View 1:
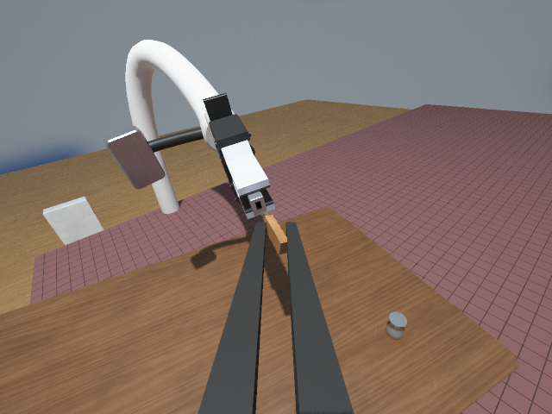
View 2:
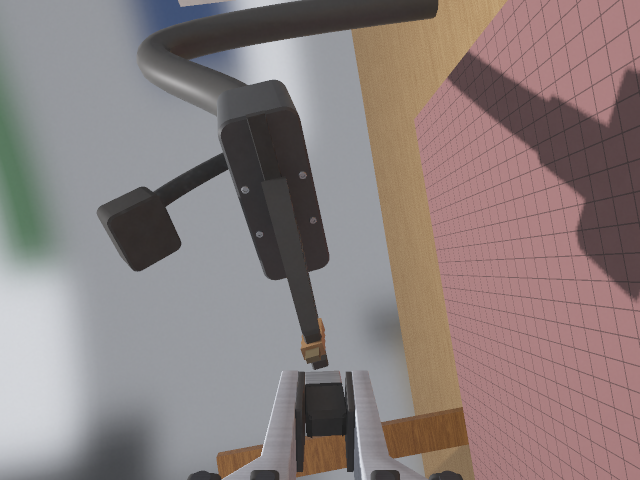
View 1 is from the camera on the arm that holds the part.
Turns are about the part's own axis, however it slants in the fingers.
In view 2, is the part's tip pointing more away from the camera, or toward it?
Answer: toward

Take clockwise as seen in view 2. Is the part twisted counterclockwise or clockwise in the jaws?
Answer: counterclockwise
